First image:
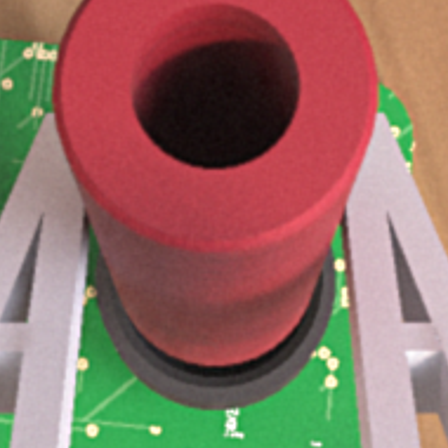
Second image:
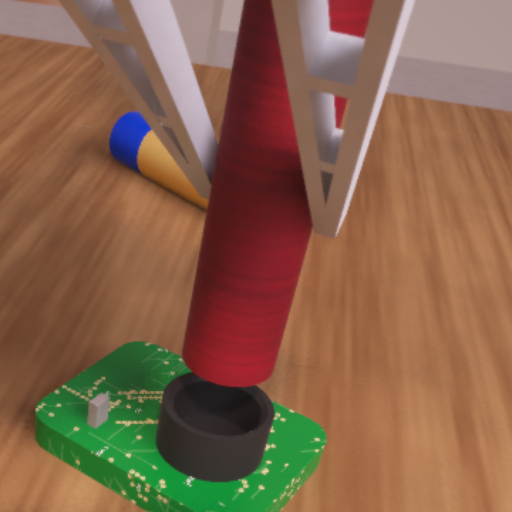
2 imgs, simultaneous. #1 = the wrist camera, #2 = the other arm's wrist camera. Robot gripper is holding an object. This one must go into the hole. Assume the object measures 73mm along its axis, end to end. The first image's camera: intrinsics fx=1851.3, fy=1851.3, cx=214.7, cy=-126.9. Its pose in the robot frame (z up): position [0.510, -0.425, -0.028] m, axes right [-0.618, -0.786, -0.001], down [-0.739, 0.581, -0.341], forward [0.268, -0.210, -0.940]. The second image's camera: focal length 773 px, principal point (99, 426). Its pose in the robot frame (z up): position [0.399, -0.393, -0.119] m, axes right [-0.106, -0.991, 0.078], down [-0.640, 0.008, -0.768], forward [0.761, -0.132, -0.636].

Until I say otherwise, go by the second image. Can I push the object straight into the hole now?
Yes. It's lined up and straight, so slide it straight in.
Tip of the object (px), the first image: (215, 261)
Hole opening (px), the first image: (216, 277)
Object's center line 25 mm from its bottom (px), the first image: (215, 218)
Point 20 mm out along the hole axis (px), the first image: (215, 248)
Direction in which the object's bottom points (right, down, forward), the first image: [0.00, 0.34, 0.94]
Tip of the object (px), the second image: (227, 359)
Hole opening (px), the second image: (218, 403)
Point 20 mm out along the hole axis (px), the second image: (235, 326)
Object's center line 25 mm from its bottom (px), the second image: (252, 251)
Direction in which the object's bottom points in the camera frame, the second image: [-0.08, 0.77, 0.64]
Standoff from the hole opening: 12.0 mm
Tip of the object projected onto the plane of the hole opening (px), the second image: (217, 403)
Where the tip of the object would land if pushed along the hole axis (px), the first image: (215, 278)

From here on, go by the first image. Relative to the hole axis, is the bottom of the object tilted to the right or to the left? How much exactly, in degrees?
0.0°

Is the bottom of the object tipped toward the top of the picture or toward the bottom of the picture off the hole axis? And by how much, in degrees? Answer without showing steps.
0.0°
